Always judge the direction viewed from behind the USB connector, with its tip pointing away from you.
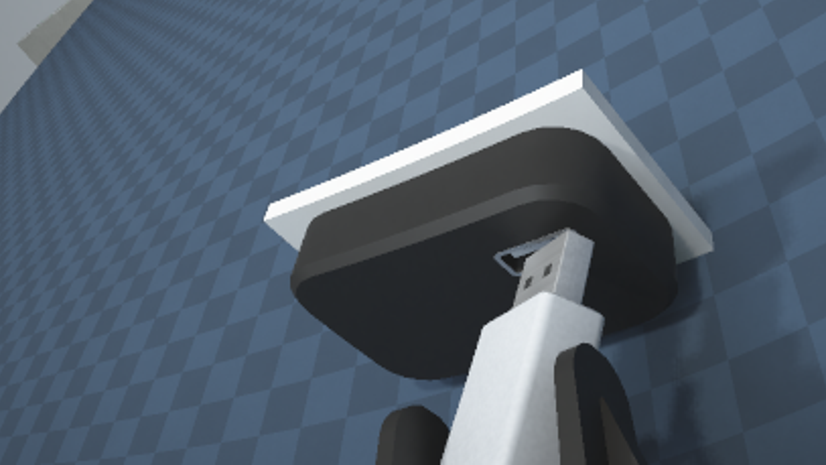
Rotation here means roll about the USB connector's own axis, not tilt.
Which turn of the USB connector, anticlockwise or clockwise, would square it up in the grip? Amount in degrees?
26° clockwise
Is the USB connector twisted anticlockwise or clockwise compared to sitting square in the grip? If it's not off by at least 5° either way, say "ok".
anticlockwise
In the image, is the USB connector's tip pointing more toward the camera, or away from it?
away
